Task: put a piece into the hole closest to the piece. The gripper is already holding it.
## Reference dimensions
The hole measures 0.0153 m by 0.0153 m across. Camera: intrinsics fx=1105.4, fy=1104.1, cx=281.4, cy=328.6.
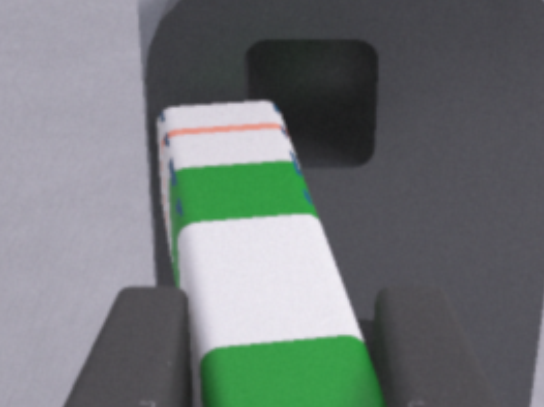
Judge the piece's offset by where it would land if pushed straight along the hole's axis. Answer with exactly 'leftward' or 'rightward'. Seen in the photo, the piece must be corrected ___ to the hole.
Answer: rightward
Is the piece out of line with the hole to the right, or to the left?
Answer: left
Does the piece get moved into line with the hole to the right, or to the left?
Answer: right
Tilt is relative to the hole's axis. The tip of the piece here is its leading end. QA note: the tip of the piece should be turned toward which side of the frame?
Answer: Right
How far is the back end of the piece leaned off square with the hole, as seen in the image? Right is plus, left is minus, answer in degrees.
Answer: 10°
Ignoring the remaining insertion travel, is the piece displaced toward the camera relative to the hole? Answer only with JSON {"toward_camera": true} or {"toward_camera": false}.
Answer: {"toward_camera": false}
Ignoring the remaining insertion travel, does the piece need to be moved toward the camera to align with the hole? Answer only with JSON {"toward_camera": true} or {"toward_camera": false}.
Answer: {"toward_camera": true}
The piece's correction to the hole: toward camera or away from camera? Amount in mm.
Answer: Toward camera, 6.2 mm.
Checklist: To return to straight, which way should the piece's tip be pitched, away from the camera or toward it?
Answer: The tip should be pitched 8° away from the camera.
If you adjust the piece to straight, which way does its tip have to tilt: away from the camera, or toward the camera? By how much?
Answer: Away from the camera, 8 degrees
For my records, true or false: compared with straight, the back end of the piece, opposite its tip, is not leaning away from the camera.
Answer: False
